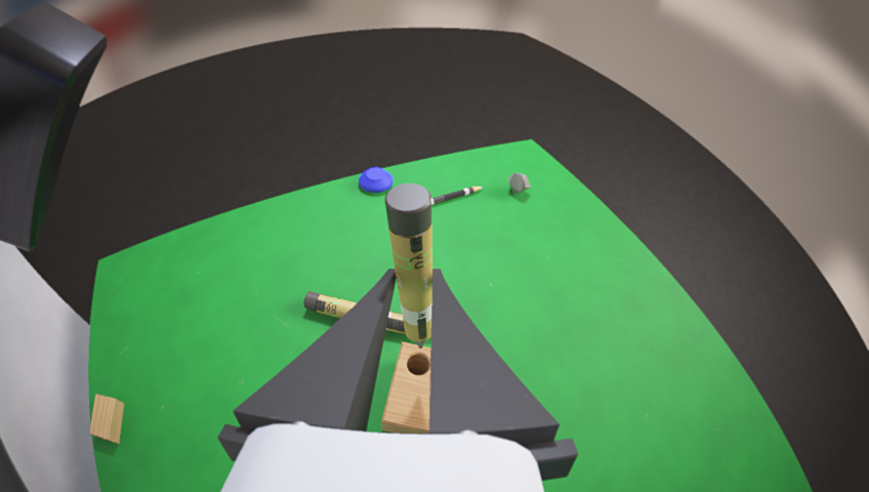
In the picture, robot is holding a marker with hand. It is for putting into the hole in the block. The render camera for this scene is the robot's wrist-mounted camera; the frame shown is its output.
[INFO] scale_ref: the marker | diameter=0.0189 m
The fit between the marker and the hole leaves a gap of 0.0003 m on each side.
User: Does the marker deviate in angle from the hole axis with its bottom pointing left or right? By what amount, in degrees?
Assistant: right, 7.5°

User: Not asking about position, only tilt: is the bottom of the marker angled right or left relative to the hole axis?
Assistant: right

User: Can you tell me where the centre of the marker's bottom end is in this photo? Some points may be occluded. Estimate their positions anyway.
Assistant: x=420, y=347

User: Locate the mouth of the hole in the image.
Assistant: x=418, y=364

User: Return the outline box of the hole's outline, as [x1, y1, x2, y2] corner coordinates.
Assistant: [406, 353, 429, 375]

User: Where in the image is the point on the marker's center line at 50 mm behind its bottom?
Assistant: x=417, y=314

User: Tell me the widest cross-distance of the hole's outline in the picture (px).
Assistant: 23 px

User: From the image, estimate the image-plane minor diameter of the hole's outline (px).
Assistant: 21 px

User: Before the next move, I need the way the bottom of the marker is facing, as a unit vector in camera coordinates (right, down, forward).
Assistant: [0.00, 0.66, 0.75]

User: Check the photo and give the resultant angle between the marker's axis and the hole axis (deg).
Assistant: 7.5°
